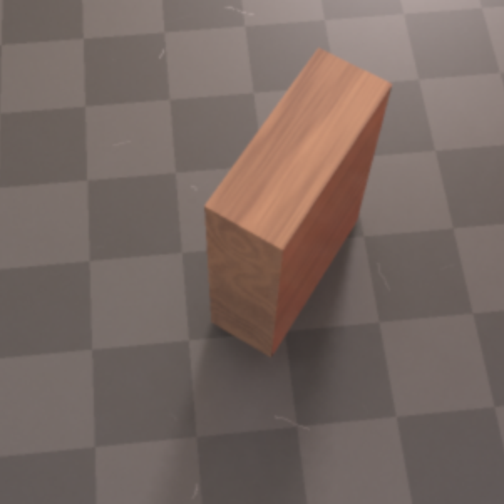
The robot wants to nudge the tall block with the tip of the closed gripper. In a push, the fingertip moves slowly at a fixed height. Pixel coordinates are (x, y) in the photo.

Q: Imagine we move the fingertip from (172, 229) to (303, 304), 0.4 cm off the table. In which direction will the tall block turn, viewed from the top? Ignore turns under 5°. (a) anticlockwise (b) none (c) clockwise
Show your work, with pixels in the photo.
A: In the photo, it goes mostly right.
The center of mass is at (293, 214). Projected to the push's height, it's at (286, 264).
The push's line passes below the center of mass.
Pushing right, below the center of mass, turns it counterclockwise.
Answer: a
